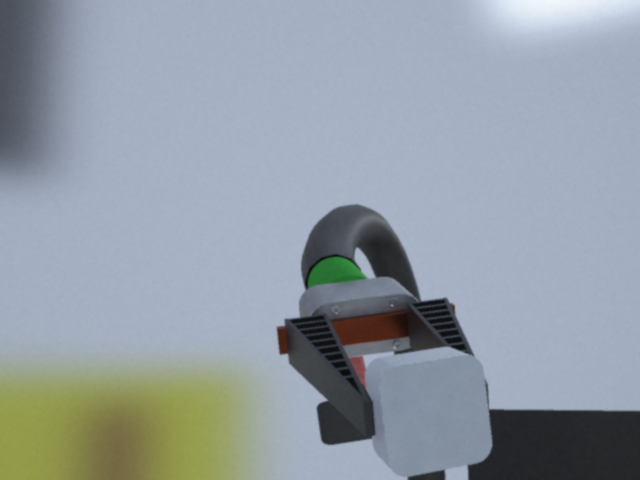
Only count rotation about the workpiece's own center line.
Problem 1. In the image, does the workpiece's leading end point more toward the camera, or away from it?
toward
